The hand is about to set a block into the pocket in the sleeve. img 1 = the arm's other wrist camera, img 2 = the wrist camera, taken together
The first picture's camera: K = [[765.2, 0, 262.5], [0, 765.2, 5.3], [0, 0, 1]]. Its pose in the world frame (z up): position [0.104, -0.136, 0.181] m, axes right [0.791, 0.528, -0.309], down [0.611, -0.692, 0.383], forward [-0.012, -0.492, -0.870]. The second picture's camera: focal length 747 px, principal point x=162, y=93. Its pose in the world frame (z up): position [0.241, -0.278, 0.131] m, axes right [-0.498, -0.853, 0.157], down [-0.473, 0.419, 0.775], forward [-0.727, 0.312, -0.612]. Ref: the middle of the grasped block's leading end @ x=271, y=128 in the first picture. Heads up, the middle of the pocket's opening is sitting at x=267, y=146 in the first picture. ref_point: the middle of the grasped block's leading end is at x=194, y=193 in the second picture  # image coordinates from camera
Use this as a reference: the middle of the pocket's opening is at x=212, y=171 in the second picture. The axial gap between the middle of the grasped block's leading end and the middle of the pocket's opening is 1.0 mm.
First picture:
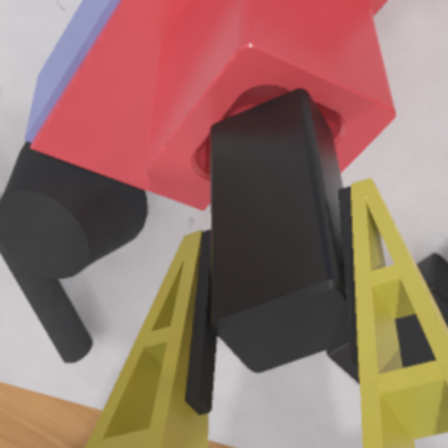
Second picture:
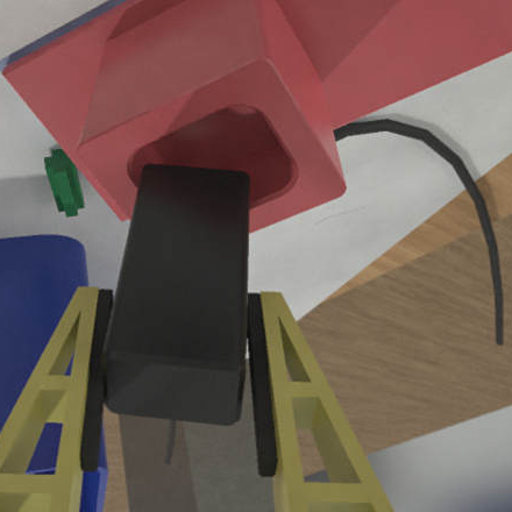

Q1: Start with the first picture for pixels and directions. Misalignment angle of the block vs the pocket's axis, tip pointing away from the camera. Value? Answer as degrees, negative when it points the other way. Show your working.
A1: If it were straight, the block would be seen about 46° from end-on
It's seen about 42° from end-on
Its tail end leans 46 - 42 = 4° closer to the camera, so its tip points farther from the camera
Answer: 4
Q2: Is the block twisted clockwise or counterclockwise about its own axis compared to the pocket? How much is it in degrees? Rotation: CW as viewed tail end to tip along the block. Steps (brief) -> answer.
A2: Across its tip, its midline runs from x=227, y=146 to x=315, y=110
Matched to the pocket, that would run from x=245, y=160 to x=297, y=95
So it's rolled about 32° clockwise
Answer: 32° clockwise
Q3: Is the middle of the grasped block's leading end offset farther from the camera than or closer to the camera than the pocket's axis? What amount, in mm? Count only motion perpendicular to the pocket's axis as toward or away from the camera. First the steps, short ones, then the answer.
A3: The first picture: tip at x=271, y=128, pocket at x=267, y=146
The second picture: tip at x=194, y=193, pocket at x=212, y=171
Let g be the gap along the axis, d the offset away from the first picture's camera, and s the offset to the right in the first picture
s ≈ 0.9 mm
In the first picture it looks -3.4 mm out along the axis: 0.73 g + 0.68 d = -3.4
In the second picture it looks 4.5 mm out along the axis: 0.61 g - 0.71 d - 0.36 s = 4.5
Solving: g = 0.9 mm, d = -6.0 mm
Answer: 6.0 mm closer
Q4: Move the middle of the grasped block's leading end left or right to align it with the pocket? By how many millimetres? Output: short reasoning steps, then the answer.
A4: Tip at x=271, y=128, pocket at x=267, y=146
Gap along the axis ≈ 1.0 mm
Pushed straight in, it lands at x=270, y=125
Its miss has a component of 4.4 px right
Scale that way ≈ 4.89 px/mm
Offset = 4.4 / 4.89 = 0.9 mm
Answer: 0.9 mm left
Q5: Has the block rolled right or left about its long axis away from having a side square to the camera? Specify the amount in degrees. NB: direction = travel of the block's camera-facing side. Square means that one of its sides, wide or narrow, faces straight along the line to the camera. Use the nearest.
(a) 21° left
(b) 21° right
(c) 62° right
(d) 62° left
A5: a
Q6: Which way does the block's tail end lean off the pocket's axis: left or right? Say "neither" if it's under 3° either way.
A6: neither
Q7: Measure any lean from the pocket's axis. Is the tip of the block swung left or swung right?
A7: It's swung left.
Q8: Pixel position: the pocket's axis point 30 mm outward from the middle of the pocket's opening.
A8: x=273, y=272
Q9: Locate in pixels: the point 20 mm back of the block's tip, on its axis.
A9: x=279, y=204
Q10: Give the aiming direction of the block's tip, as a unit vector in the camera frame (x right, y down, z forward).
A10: [-0.07, -0.54, 0.84]
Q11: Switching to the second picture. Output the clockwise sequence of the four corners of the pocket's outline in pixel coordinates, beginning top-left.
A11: x=119, y=159, x=250, y=98, x=304, y=183, x=178, y=235
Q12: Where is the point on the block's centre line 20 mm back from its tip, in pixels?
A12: x=186, y=267
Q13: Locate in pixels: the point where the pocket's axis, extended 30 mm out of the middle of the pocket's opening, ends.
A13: x=212, y=282
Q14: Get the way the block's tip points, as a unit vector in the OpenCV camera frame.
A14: [0.11, -0.55, 0.83]
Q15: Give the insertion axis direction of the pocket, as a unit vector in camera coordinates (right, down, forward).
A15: [0.05, -0.52, 0.85]
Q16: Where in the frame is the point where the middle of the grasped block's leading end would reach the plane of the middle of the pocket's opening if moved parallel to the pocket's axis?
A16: x=195, y=190
